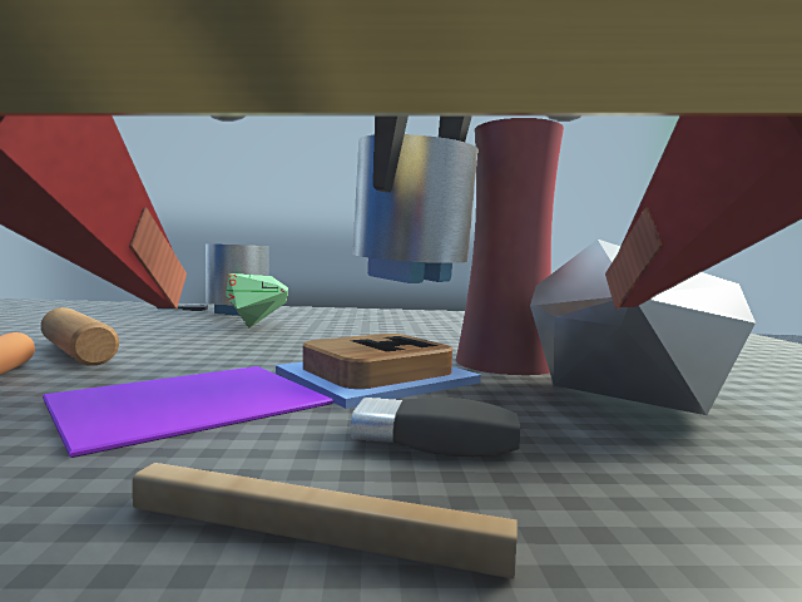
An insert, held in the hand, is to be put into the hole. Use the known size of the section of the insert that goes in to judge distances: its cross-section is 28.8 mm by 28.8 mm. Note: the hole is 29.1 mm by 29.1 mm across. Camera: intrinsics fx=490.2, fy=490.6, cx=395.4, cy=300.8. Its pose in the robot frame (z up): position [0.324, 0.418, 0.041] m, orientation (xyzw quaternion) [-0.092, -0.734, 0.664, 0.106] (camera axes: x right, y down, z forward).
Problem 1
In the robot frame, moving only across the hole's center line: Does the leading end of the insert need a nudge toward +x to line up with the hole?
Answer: yes
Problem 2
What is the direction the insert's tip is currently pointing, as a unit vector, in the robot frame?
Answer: [0.02, -0.07, -1.00]
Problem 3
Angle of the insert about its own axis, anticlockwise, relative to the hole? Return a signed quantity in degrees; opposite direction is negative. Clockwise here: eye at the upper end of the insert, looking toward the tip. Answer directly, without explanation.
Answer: 7
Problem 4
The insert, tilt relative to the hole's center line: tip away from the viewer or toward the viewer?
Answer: away
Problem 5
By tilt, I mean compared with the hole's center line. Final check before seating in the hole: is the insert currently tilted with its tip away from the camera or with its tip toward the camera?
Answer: It is tilted with its tip 4° away from the camera.
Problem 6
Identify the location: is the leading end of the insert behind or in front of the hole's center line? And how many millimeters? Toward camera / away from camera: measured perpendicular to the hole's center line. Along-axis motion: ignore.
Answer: Can't tell exactly from this view: probably between 5 mm in front and 10 mm behind. I'd look again from closer, or from another side.
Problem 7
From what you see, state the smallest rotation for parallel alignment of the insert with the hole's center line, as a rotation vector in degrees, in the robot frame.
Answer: [4, 1, 0]
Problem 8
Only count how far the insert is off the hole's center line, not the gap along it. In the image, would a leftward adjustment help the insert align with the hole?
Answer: Yes
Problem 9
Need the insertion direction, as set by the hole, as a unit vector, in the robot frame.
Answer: [0.00, 0.00, -1.00]
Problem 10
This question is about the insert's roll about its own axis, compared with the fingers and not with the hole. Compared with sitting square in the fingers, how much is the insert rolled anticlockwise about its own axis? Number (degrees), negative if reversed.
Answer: -19
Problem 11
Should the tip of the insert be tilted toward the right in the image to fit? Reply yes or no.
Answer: yes
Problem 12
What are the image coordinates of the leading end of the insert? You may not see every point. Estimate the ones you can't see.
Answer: (409, 278)
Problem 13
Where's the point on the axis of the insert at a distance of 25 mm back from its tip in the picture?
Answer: (412, 226)
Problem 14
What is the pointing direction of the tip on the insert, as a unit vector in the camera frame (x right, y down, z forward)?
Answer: [-0.07, 0.99, 0.16]
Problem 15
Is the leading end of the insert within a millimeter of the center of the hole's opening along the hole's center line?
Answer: no
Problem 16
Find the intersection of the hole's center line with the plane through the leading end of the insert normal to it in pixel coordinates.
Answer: (395, 278)
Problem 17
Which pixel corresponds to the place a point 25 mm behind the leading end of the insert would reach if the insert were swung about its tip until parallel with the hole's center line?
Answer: (410, 226)
